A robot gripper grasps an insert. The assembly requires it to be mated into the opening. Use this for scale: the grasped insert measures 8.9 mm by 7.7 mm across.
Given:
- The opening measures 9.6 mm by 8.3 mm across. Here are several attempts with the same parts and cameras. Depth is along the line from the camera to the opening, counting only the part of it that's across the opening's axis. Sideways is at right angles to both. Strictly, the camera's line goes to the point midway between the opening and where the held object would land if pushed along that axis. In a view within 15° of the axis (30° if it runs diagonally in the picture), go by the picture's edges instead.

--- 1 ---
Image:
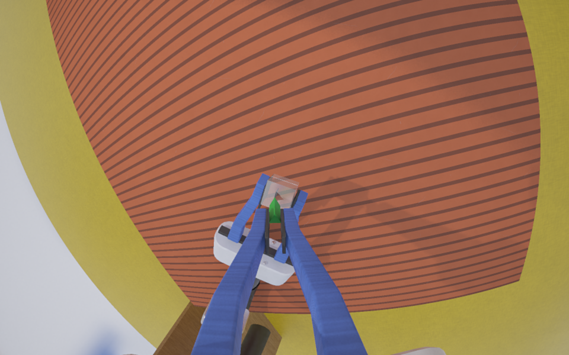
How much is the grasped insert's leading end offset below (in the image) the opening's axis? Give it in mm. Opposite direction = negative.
2
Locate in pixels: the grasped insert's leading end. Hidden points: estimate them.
(274, 202)
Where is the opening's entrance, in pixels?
(277, 197)
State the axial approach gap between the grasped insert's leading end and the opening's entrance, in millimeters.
8 mm

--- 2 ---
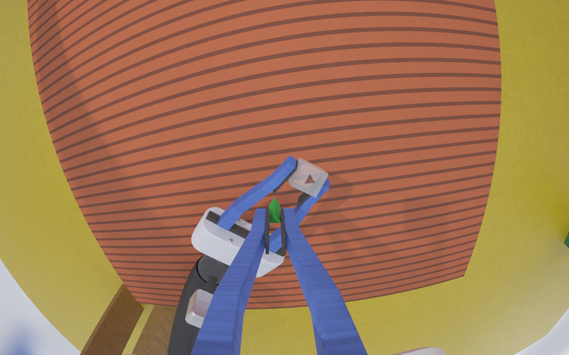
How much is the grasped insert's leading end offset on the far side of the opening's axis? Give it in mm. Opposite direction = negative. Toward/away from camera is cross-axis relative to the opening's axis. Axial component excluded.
3
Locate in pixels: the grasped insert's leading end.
(274, 203)
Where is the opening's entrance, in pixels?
(309, 180)
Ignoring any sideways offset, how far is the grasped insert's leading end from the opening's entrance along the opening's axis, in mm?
Hard to tell from this far: about 0 to 20 mm. A closer look would help.

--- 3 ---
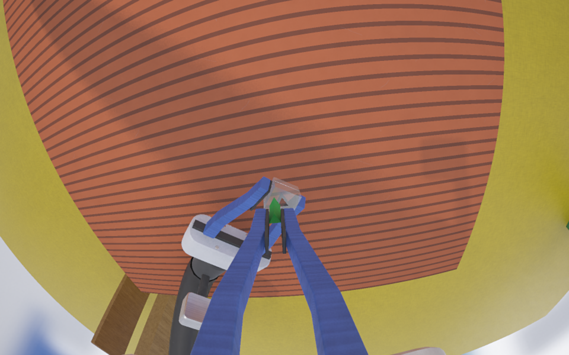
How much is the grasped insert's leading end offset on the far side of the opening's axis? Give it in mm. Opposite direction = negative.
-4
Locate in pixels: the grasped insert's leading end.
(274, 202)
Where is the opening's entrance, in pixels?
(282, 203)
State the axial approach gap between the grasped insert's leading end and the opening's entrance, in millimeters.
5 mm

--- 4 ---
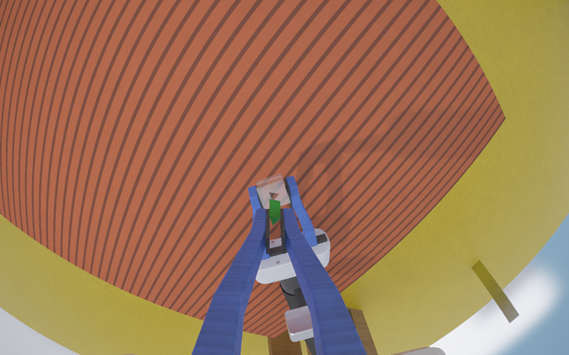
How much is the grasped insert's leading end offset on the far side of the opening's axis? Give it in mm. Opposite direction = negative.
-2
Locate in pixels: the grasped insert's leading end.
(274, 202)
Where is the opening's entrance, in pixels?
(273, 195)
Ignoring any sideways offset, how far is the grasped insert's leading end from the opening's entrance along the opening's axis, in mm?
Hard to tell from this far: about 8 to 32 mm. A closer look would help.

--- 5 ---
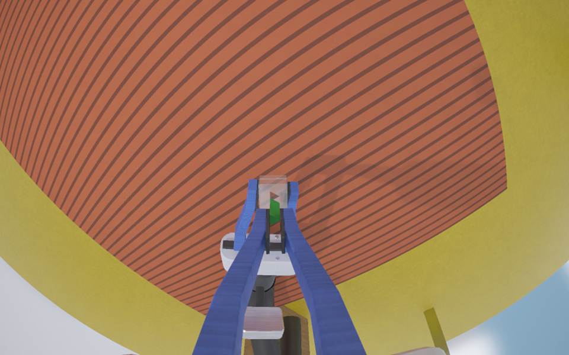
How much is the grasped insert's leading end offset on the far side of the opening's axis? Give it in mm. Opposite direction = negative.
0
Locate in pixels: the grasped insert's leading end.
(273, 202)
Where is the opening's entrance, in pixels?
(273, 196)
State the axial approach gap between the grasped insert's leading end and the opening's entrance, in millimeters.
13 mm

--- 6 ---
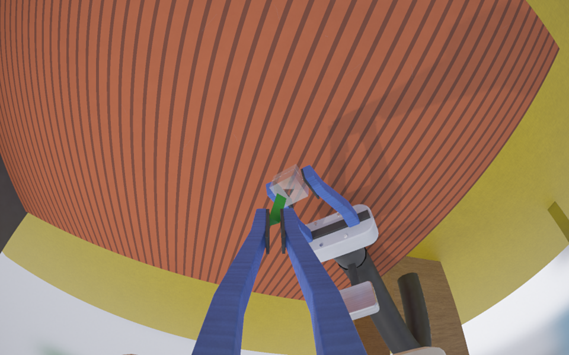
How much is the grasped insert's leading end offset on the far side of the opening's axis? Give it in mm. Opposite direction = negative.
0
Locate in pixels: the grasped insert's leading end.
(280, 197)
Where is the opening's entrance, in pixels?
(288, 191)
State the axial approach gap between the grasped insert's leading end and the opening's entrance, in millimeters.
13 mm

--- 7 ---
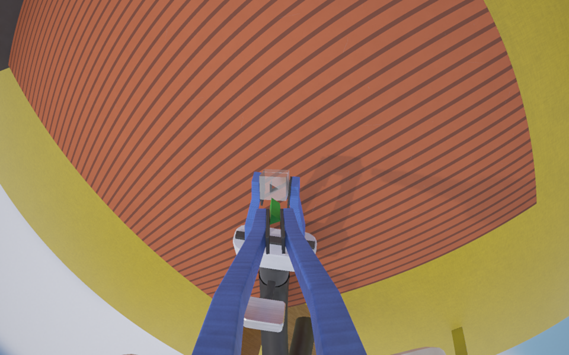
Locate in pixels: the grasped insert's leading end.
(273, 202)
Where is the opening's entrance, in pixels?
(272, 188)
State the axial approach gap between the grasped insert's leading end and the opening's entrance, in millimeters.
27 mm

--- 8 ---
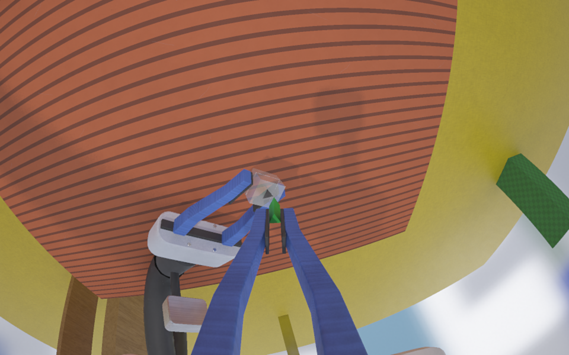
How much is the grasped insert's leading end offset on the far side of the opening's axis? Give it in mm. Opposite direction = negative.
4
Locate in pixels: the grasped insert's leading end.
(274, 202)
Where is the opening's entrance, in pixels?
(267, 194)
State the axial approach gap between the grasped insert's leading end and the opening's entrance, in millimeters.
9 mm
